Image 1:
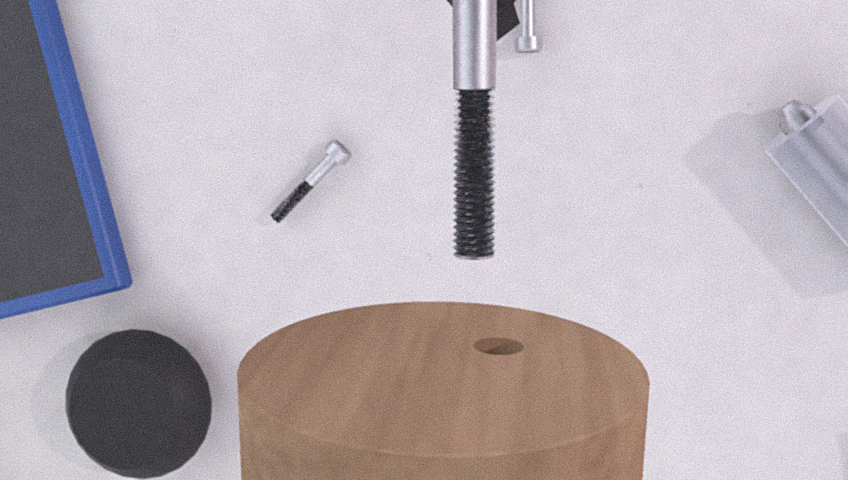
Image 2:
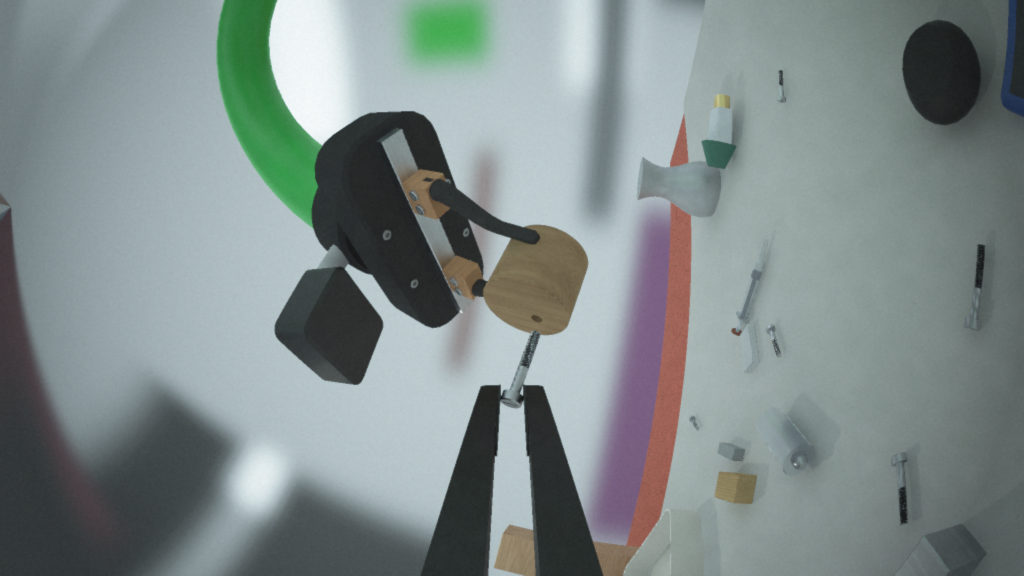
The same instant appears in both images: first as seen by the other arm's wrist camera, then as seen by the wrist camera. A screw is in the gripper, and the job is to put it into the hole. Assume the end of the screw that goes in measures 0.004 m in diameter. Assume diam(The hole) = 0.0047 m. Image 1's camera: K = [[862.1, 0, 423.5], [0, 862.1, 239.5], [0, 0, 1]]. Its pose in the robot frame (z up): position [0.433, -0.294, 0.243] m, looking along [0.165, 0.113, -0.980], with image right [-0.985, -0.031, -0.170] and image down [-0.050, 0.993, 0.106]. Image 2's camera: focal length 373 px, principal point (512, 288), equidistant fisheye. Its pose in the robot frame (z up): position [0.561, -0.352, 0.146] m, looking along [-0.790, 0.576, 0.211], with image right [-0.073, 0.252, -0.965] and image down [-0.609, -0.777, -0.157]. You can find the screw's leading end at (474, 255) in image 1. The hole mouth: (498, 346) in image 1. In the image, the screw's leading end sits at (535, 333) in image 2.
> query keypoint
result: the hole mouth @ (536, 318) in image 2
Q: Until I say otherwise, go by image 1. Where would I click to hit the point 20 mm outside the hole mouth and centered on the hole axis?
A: (505, 126)
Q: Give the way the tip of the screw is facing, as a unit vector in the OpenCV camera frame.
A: [0.01, 0.98, 0.18]
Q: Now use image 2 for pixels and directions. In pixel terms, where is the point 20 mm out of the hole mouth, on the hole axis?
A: (518, 362)
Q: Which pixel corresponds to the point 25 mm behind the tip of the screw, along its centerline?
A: (514, 392)
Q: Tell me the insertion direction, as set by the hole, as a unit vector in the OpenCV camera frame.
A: [0.36, -0.75, 0.55]
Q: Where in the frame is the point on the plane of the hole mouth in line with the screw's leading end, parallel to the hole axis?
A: (542, 316)
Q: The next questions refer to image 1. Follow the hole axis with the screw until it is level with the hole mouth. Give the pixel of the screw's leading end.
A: (472, 335)
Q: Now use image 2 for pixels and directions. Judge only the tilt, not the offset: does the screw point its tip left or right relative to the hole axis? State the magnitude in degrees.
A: Left, 2°
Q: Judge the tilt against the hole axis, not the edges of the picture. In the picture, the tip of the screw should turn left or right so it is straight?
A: right
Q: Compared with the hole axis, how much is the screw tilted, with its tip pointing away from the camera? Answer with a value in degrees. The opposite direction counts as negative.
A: 2
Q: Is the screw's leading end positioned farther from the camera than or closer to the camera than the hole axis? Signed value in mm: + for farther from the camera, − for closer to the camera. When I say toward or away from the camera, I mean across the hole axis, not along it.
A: -3.2
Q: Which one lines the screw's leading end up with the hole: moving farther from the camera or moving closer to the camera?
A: Farther
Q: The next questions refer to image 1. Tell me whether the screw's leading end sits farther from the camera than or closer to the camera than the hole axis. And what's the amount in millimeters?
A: Farther, 2.7 mm
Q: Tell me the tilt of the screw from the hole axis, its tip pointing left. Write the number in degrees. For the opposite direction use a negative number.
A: -1
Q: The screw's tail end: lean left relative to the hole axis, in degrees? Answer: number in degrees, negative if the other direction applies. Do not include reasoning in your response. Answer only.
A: 1
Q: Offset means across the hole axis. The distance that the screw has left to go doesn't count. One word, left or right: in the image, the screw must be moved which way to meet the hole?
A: right
